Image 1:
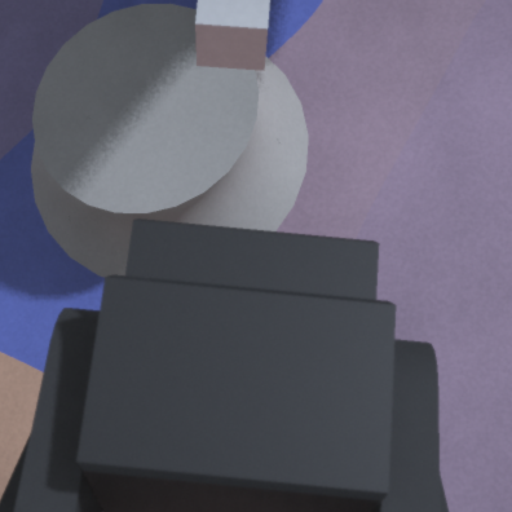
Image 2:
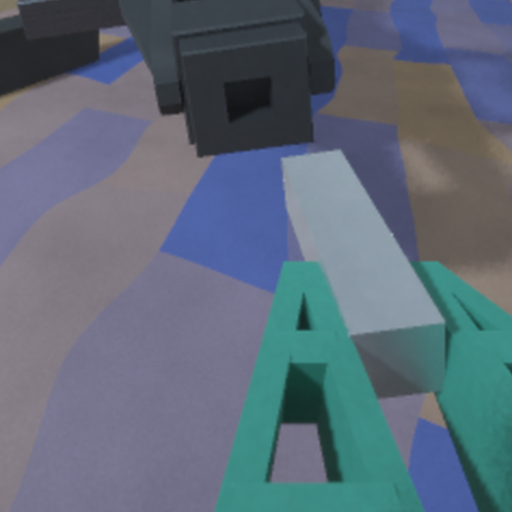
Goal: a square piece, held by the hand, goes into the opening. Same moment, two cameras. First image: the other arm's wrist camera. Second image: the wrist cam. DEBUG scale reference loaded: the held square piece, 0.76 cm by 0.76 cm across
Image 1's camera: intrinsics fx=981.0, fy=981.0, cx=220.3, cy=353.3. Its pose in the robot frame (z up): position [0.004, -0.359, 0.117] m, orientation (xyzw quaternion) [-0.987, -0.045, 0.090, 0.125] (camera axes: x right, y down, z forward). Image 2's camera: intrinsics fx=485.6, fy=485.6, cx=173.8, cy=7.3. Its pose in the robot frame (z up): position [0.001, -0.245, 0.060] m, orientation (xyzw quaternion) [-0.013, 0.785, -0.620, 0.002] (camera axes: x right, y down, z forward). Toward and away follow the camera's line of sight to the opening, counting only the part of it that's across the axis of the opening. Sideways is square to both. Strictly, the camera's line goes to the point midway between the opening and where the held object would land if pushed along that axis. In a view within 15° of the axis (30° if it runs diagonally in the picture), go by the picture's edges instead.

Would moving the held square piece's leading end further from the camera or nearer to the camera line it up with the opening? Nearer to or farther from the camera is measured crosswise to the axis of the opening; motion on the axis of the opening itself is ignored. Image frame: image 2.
further
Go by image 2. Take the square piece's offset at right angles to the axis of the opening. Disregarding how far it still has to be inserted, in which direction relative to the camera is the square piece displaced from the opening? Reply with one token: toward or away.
toward
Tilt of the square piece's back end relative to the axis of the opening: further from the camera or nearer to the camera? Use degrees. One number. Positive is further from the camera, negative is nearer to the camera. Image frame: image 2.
-2
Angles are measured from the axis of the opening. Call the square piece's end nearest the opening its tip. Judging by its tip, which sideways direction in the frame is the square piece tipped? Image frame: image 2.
Left
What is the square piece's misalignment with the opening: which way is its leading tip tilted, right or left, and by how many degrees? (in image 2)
Left, 2 degrees
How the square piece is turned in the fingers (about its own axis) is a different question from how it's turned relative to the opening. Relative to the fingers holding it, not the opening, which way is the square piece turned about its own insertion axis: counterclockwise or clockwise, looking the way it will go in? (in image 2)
Counterclockwise
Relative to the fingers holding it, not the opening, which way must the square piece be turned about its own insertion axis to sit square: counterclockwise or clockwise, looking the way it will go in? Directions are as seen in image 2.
Clockwise
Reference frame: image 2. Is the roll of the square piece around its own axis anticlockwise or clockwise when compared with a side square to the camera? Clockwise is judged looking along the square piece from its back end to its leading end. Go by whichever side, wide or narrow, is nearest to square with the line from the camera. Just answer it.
clockwise
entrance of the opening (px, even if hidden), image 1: x=251, y=279
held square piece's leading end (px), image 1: x=231, y=48
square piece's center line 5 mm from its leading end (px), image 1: x=234, y=8
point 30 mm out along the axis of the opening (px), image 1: x=274, y=35
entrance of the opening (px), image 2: x=249, y=100
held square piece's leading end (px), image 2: x=312, y=178
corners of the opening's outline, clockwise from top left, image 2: x=223, y=82, x=271, y=76, x=275, y=117, x=228, y=123
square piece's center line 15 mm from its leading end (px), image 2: x=356, y=272
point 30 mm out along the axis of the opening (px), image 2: x=286, y=225
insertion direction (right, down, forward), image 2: [-0.01, -0.34, 0.94]
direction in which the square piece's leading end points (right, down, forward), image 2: [-0.02, -0.29, 0.96]
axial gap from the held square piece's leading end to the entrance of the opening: 25.6 mm
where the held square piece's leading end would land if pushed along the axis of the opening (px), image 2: x=273, y=83
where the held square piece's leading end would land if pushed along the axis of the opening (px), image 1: x=206, y=263
